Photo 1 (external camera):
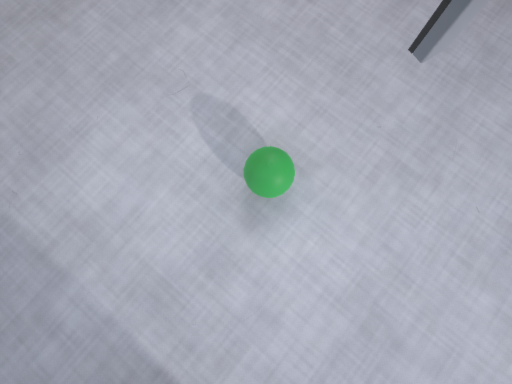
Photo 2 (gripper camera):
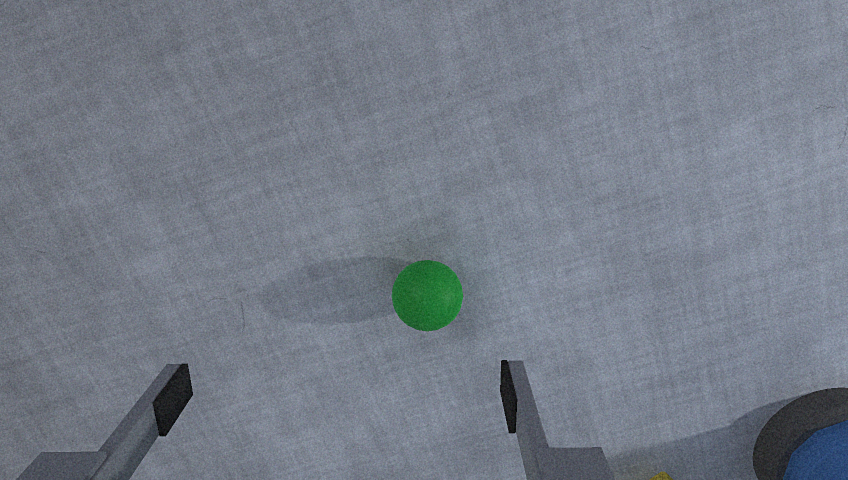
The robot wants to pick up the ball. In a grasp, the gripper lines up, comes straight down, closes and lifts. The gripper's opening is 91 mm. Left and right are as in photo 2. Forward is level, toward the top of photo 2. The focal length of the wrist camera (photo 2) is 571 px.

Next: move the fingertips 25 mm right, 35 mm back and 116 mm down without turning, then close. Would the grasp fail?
Yes

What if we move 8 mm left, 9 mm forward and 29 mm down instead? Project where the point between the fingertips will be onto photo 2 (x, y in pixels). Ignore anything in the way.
(331, 305)

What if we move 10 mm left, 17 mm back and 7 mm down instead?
(318, 411)

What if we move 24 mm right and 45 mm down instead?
(426, 308)
